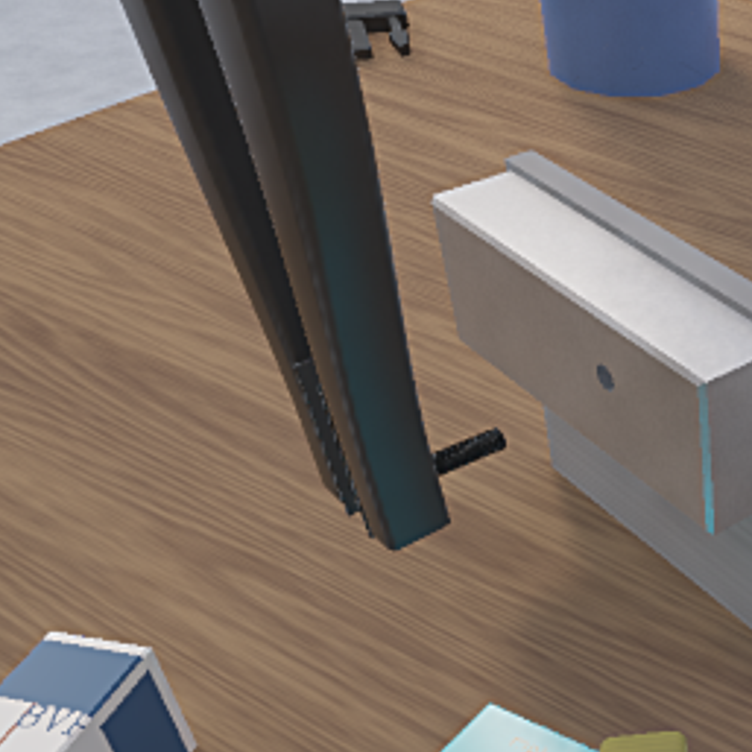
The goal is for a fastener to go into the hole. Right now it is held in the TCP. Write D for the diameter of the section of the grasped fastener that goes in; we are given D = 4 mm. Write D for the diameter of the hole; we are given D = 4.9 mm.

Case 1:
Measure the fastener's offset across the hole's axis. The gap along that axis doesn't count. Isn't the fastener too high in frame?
No
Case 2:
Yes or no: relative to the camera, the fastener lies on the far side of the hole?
Yes
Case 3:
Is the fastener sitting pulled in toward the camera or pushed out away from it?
Pushed out away from the camera, 6.8 mm.
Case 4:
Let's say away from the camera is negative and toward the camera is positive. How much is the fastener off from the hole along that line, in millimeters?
-6.8 mm
